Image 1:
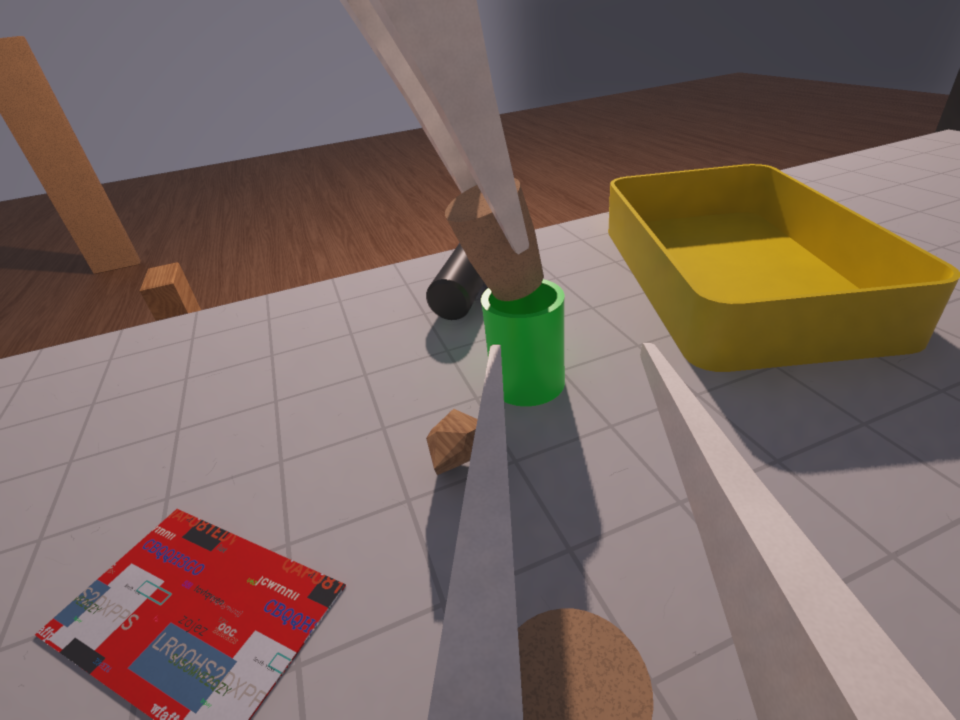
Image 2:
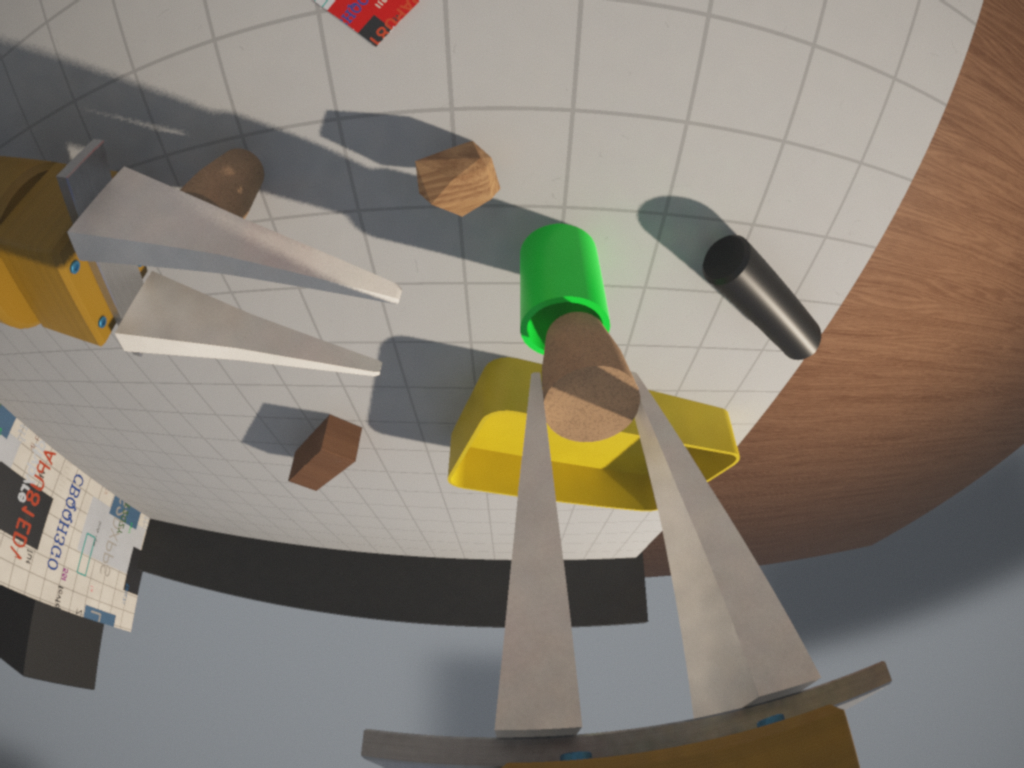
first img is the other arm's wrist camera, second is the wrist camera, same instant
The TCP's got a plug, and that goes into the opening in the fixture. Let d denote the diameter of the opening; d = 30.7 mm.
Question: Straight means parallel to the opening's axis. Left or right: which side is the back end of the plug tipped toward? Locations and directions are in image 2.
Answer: Right

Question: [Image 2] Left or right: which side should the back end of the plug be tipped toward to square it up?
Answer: Left

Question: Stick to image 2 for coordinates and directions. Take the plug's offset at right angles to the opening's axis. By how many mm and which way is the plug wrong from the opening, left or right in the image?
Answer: 4 mm right

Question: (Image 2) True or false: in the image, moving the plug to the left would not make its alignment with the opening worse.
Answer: True

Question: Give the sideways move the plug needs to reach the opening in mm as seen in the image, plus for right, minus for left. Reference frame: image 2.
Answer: -4 mm

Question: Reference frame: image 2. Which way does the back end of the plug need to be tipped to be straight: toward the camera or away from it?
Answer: The back end needs to be tipped away from the camera.
